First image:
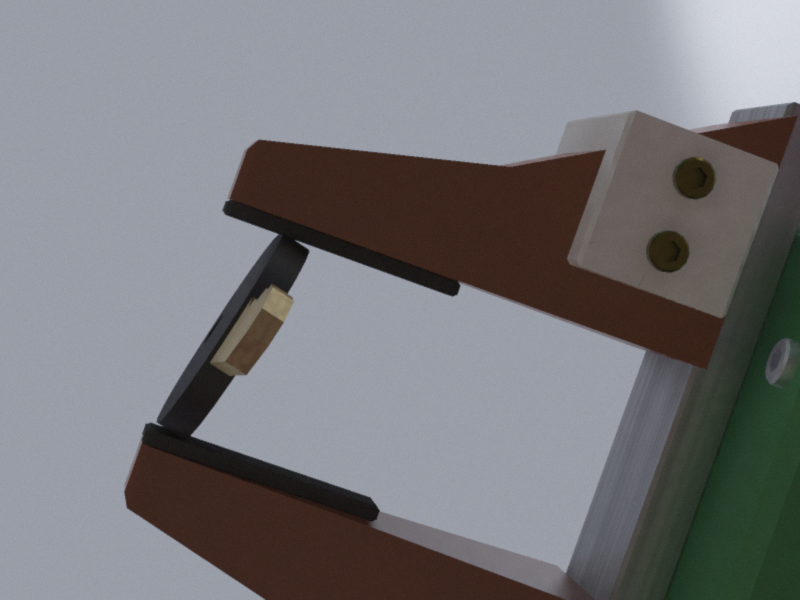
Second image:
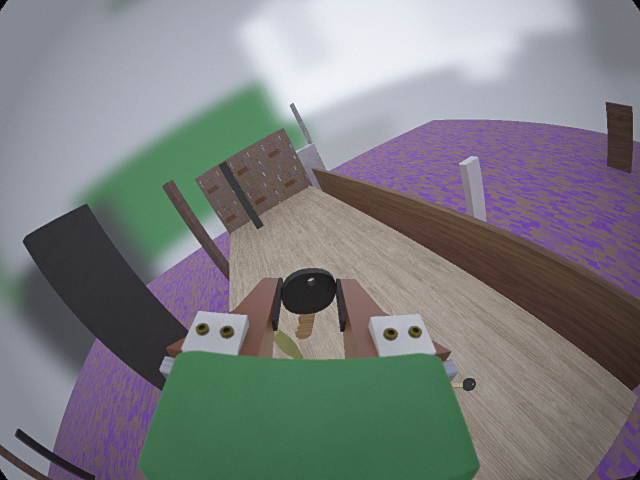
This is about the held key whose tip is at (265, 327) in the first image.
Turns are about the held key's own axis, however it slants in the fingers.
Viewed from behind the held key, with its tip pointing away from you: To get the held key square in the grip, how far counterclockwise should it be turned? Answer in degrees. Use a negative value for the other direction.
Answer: -14

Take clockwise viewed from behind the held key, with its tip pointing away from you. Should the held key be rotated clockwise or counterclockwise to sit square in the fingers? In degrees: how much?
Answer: clockwise, 14°

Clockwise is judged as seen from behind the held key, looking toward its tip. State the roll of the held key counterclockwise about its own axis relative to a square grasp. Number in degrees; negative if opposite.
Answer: 14
